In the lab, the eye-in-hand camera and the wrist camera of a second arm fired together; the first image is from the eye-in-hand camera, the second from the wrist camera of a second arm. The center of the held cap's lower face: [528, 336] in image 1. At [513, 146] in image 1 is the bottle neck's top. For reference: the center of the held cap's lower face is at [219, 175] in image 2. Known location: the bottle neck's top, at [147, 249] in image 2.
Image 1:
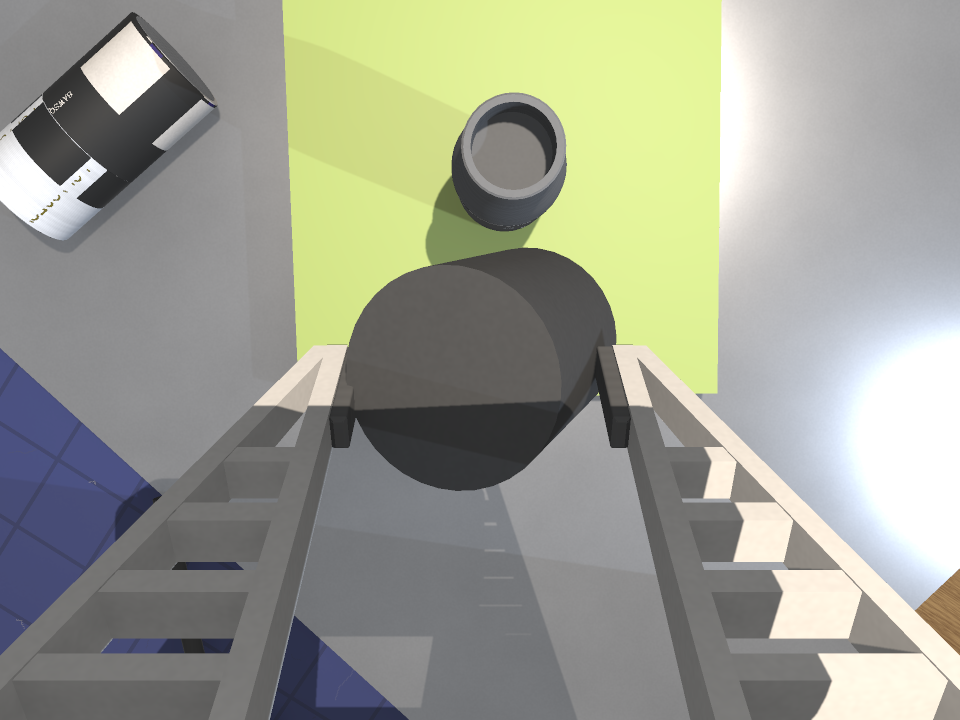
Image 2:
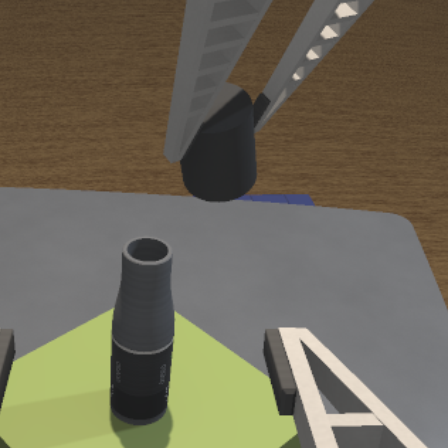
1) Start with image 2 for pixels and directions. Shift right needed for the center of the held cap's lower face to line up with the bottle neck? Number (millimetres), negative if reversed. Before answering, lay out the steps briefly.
Leading end at [219, 175], bottle neck at [147, 249]
Gap along the axis ≈ 48.5 mm
Pushed straight on, it lands at [206, 288]
Its miss has a component of 62.2 px right
Scale that way ≈ 2.58 px/mm
Offset = 62.2 / 2.58 = 24.1 mm
Answer: -24.1
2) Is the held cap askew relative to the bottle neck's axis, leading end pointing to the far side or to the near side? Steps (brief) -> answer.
If it were straight, the held cap would be seen about 61° from end-on
It's seen about 45° from end-on
Its back end leans 61 - 45 = 16° to the near side, so its leading end points to the far side
Answer: Far side
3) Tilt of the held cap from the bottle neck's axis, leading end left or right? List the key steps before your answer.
Leading end at [219, 175]
30 mm back along its center line: [212, 109]
If it were straight, that would be at [228, 95]
The difference has a component of 16.1 px left
At about 3.15 px/mm, that's 16.1 / 3.15 = 5.1 mm
Its back end leans asin(5.1 / 30) = 10° that way, so its leading end points right
Answer: Right
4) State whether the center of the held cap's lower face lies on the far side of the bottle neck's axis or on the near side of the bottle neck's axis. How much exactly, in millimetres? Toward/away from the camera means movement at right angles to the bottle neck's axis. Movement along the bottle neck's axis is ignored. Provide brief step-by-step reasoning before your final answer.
Leading end at [219, 175], bottle neck at [147, 249]
Gap along the axis ≈ 48.5 mm
Pushed straight on, it lands at [206, 288]
Its miss has a component of 33.0 px to the near side
Scale that way ≈ 1.51 px/mm
Offset = 33.0 / 1.51 = 21.9 mm
Answer: 21.9 mm to the near side
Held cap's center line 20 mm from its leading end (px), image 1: [482, 362]
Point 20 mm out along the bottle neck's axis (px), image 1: [517, 131]
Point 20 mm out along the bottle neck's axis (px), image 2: [150, 207]
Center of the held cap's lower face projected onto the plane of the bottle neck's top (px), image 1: [516, 315]
